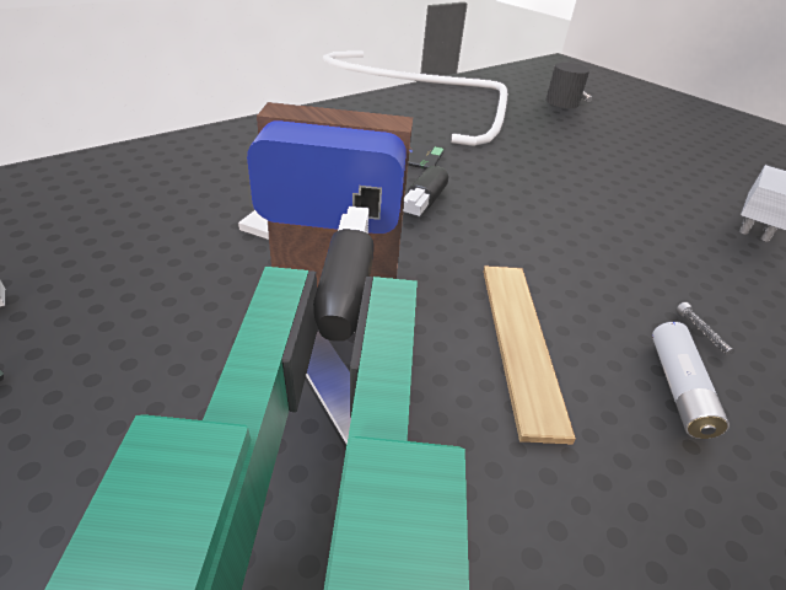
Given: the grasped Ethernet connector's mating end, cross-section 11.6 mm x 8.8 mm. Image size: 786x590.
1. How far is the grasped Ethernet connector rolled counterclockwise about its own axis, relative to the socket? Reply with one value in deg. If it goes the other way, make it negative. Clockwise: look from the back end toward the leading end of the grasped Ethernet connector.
0.6

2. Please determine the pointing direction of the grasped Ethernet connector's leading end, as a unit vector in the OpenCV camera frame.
[0.08, -0.68, 0.73]

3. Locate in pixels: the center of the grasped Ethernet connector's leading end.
x=358, y=221

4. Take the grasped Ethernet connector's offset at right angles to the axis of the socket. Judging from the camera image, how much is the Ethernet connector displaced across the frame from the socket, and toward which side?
2.2 mm toward the left

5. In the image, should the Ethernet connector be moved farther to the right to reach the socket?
Yes

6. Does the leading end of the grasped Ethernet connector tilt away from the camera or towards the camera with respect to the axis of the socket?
towards

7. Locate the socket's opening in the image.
x=369, y=202

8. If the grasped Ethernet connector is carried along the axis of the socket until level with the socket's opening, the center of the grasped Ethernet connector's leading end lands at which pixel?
x=363, y=201

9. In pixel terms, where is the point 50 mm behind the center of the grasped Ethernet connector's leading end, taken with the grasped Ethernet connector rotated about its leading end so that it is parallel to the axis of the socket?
x=333, y=319

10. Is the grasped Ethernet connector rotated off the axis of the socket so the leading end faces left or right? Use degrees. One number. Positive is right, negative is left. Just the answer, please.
-1.1

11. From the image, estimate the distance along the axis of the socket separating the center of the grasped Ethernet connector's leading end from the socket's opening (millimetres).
13.7 mm

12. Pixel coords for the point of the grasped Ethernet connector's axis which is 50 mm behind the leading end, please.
x=334, y=327

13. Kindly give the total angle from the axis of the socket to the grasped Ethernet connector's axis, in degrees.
3.5°
